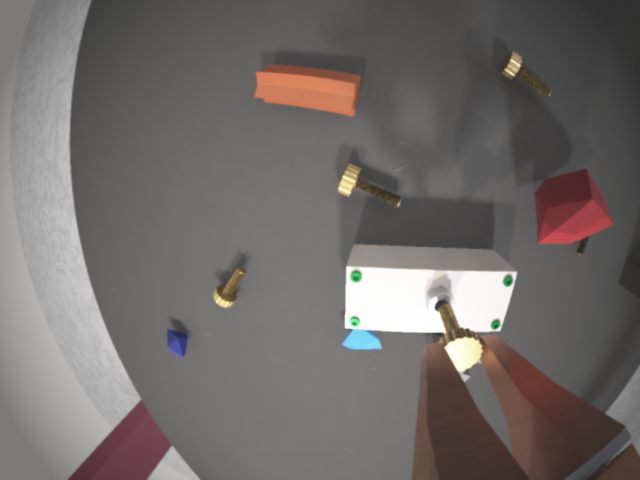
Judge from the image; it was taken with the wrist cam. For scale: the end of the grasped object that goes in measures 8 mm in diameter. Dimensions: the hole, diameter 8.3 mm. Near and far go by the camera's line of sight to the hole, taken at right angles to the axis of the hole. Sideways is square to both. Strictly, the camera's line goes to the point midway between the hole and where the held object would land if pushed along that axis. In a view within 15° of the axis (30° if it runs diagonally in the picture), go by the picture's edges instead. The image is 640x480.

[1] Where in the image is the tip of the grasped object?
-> (445, 309)
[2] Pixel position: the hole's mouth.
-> (441, 306)
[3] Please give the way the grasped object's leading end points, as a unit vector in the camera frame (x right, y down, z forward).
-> [0.22, -0.29, 0.93]
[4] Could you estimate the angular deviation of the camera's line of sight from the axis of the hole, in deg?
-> 33.8
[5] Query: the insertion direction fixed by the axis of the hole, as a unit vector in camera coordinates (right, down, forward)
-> [0.22, -0.29, 0.93]
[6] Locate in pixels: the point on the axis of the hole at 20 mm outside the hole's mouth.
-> (449, 328)
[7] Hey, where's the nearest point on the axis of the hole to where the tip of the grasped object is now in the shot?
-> (442, 308)
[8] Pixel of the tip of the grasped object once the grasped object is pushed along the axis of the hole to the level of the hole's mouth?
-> (444, 307)
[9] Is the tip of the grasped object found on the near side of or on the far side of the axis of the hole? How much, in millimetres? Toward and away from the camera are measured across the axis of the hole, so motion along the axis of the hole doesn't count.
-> 2 mm to the far side
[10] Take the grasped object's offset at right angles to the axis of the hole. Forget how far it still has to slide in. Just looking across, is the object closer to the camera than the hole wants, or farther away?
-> farther away
